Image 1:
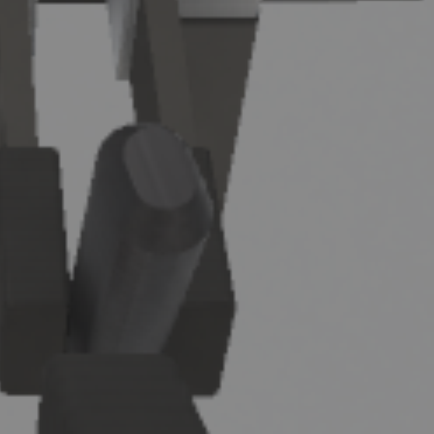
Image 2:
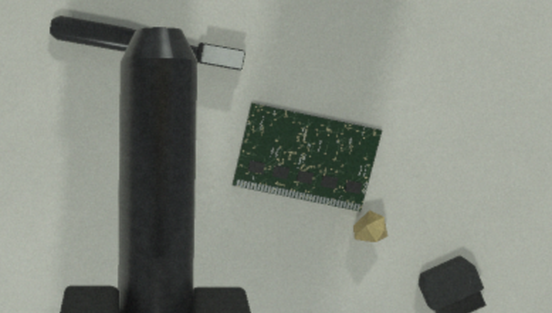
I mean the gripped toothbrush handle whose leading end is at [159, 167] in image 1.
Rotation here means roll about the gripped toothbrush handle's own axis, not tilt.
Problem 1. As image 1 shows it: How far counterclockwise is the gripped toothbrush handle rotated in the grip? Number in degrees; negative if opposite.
+16
